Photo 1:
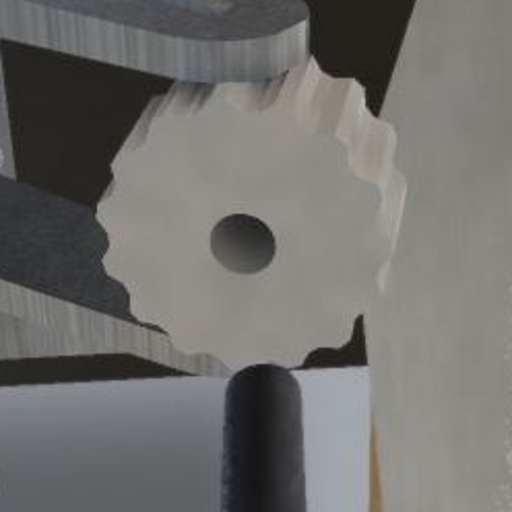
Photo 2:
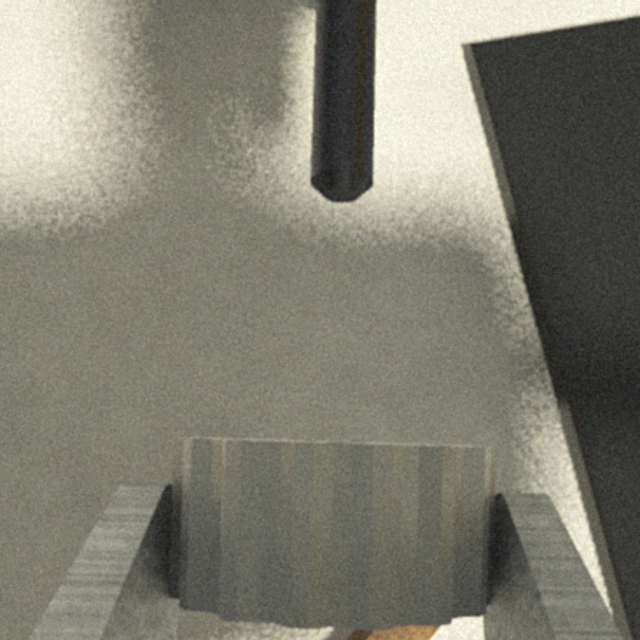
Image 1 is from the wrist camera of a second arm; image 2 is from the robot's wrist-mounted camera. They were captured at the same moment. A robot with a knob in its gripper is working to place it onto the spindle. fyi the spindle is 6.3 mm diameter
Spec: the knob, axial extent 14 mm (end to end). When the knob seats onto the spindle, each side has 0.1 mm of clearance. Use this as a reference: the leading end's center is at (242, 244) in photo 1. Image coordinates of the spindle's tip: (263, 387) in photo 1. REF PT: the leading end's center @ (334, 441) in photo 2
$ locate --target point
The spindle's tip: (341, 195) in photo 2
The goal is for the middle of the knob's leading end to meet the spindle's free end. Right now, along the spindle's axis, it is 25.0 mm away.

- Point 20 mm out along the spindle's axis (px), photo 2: (336, 393)
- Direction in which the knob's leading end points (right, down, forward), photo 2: [0.03, -1.00, 0.00]
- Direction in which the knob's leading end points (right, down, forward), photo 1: [-0.17, 0.60, -0.78]
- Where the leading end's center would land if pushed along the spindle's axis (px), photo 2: (341, 186)
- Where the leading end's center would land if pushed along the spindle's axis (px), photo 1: (239, 386)

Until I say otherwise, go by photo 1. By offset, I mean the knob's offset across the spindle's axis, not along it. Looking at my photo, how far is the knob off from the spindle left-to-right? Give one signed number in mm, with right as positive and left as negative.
-2.0 mm

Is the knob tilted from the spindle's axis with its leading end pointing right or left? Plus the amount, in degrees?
9.6° left

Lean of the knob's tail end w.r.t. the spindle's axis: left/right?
Right
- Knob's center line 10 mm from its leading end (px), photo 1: (260, 199)
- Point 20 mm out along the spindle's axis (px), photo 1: (263, 269)
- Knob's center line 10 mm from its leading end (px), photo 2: (331, 550)

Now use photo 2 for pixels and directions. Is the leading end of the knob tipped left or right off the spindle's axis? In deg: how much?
0.2° right

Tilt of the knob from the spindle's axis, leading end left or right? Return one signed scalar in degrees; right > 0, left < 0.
+0.2

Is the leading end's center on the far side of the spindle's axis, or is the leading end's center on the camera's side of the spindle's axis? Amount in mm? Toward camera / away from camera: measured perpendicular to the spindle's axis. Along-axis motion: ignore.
2.0 mm to the camera's side

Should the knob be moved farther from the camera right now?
Yes
